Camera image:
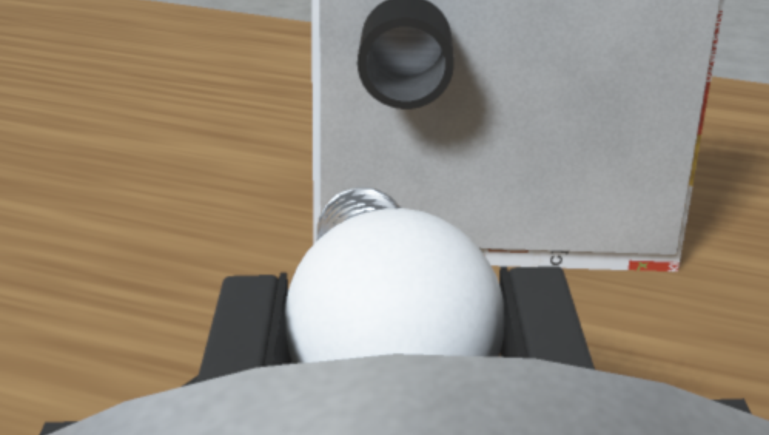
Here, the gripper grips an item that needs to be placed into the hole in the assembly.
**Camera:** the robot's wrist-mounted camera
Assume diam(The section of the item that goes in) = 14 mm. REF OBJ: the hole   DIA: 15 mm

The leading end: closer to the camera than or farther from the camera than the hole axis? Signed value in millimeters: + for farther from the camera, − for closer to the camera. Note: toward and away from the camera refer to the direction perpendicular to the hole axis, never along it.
10

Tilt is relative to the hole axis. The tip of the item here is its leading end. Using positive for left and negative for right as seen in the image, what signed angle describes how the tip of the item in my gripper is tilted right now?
10.9°

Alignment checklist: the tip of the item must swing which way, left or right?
right

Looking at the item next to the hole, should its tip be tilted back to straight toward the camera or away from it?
Its tip should be tilted back toward the camera.

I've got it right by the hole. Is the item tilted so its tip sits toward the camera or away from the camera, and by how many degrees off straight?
Tip away from the camera, 8.5°

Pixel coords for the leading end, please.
(360, 227)

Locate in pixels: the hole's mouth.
(405, 64)

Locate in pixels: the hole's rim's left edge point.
(366, 61)

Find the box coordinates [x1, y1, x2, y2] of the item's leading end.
[316, 186, 402, 268]

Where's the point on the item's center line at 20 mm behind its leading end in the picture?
(381, 282)

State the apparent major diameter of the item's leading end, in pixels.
88

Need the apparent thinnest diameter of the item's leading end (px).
80

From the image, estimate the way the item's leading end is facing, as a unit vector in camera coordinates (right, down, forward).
[-0.20, -0.29, 0.94]

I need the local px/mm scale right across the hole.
5.2

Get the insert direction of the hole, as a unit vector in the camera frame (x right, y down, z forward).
[0.00, -0.42, 0.91]

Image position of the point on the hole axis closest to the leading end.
(401, 170)

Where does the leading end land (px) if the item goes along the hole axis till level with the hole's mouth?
(373, 111)

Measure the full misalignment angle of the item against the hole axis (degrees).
13.8
